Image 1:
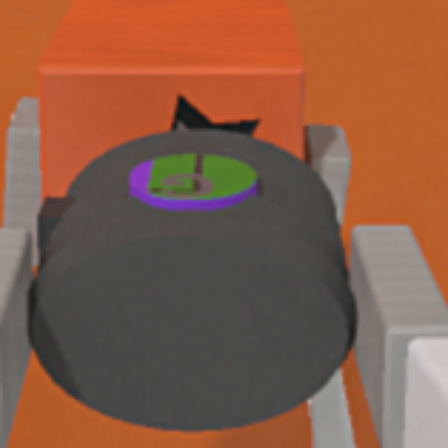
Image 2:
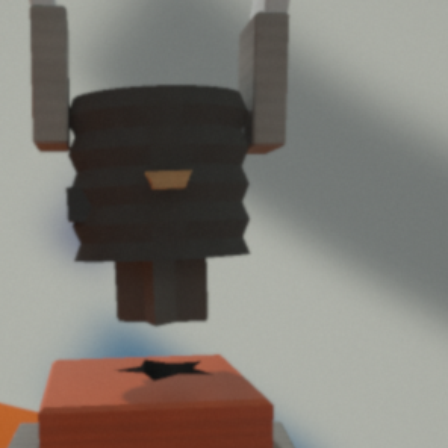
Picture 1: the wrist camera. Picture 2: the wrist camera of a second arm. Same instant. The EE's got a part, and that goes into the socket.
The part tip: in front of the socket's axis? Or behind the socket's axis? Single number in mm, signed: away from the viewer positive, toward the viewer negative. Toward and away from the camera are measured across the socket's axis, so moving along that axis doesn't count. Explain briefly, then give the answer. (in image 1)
Image 1: leading end at [201, 183], socket at [201, 159]
Image 2: leading end at [164, 319], socket at [165, 368]
Let g be the gap along the axis, d the offset away from image 1's camera, and s the offset to the right in image 1
s ≈ 0.1 mm
In image 1 it looks 3.5 mm out along the axis: 0.34 g + 0.94 d = 3.5
In image 2 it looks 10.7 mm out along the axis: 0.98 g - 0.22 d + 0.02 s = 10.7
Solving: g = 10.9 mm, d = -0.2 mm
Answer: -0.2
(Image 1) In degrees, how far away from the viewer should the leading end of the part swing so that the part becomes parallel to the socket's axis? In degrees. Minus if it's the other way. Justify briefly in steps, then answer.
If it were straight, the part would be seen about 21° from end-on
It's seen about 21° from end-on
Its tail end leans 21 - 21 = 0°
Answer: 0
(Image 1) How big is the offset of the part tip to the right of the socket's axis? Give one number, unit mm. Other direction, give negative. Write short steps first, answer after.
Leading end at [201, 183], socket at [201, 159]
Gap along the axis ≈ 10.9 mm
Pushed straight in, it lands at [202, 158]
Its miss has a component of 0.5 px to the right
Scale that way ≈ 6.39 px/mm
Offset = 0.5 / 6.39 = 0.1 mm
Answer: +0.1
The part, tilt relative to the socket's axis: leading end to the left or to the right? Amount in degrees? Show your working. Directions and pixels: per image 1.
Leading end at [201, 183]
30 mm back along its center line: [194, 271]
If it were straight, that would be at [199, 270]
The difference has a component of 5.7 px to the left
At about 8.14 px/mm, that's 5.7 / 8.14 = 0.7 mm
Its tail end leans asin(0.7 / 30) = 1° that way, so its leading end points to the right
Answer: right, 1°
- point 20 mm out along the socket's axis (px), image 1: [200, 207]
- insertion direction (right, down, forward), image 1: [0.01, -0.23, 0.97]
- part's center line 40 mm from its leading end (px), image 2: [157, 129]
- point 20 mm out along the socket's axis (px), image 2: [164, 277]
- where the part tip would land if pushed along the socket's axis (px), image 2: [165, 368]
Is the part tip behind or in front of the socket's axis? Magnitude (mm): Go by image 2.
behind, 0.1 mm
